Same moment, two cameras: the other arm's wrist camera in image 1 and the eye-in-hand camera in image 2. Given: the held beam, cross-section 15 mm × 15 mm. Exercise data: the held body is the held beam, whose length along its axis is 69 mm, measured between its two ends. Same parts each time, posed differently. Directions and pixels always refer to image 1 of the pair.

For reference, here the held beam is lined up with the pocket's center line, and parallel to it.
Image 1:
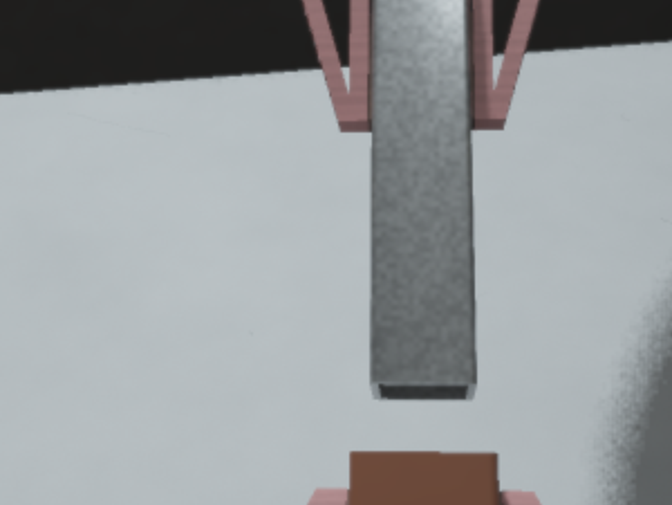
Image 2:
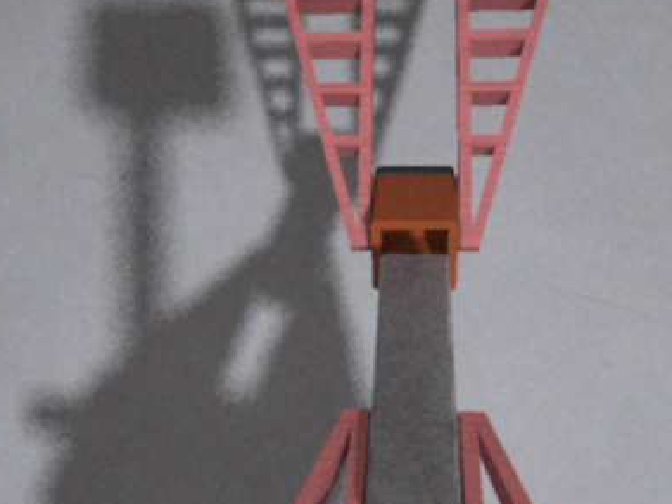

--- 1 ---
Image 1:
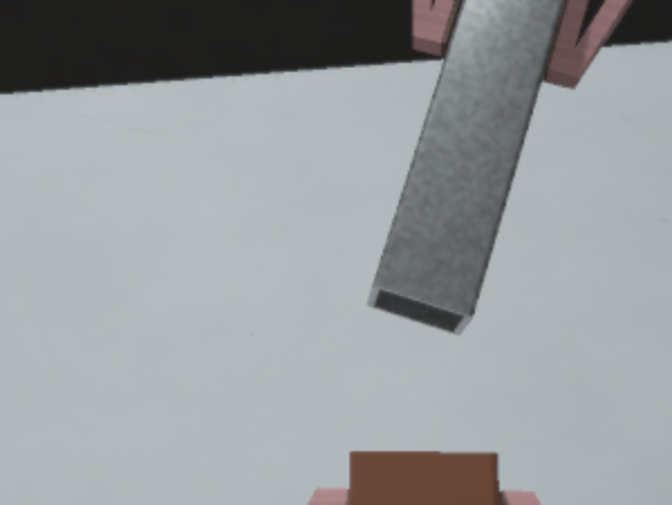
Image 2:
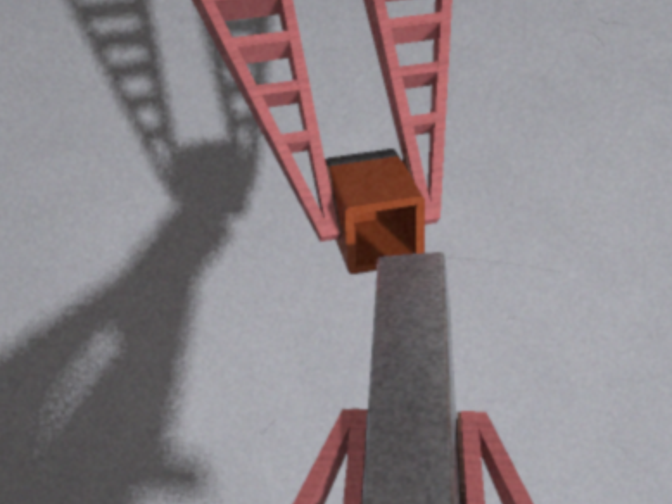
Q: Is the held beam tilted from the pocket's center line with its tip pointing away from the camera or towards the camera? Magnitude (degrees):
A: 0°
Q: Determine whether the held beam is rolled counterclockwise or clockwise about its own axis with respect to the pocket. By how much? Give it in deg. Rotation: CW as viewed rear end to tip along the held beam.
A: counterclockwise, 7°
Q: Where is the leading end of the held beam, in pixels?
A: [417, 311]
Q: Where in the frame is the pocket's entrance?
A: [423, 459]
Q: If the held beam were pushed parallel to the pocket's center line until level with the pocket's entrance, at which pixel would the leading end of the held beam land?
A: [418, 458]
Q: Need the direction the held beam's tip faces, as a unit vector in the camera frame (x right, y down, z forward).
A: [-0.31, 0.91, -0.26]
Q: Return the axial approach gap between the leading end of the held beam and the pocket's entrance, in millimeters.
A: 21.3 mm
